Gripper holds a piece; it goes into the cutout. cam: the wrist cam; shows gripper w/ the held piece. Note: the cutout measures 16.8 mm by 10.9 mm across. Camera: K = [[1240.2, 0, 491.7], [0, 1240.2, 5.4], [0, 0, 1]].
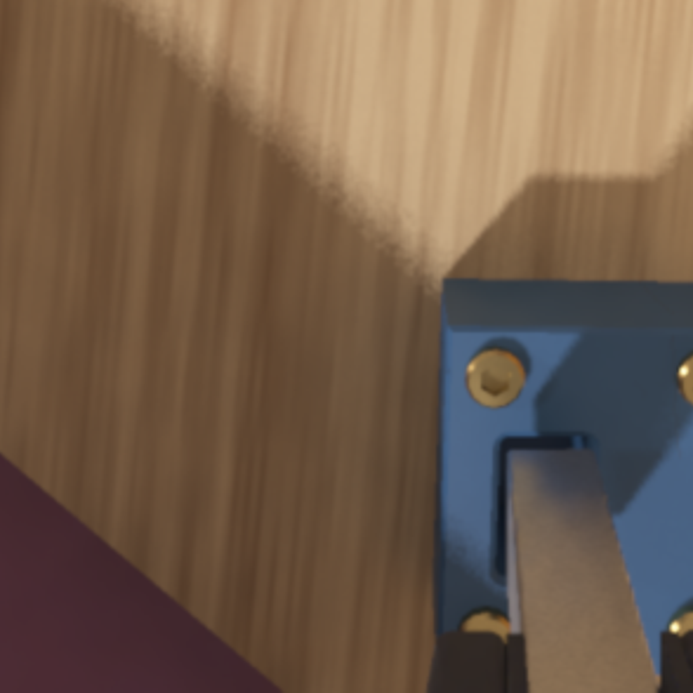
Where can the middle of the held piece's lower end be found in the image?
x=551, y=520
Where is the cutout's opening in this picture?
x=544, y=509
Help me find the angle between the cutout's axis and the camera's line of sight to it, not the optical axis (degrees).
26°
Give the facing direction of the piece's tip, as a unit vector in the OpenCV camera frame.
[-0.01, 0.01, 1.00]
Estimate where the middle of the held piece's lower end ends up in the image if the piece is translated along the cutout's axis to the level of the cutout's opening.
x=544, y=493
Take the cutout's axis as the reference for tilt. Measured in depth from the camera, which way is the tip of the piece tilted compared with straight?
Away from the camera
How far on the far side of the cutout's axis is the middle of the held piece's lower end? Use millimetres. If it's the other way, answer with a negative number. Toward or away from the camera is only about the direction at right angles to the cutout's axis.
-1.8
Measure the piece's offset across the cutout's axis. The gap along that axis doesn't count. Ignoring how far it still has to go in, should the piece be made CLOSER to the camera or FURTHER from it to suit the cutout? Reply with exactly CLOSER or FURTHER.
FURTHER
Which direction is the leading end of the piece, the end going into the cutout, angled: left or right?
right
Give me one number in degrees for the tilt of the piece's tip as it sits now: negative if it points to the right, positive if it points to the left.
-2°
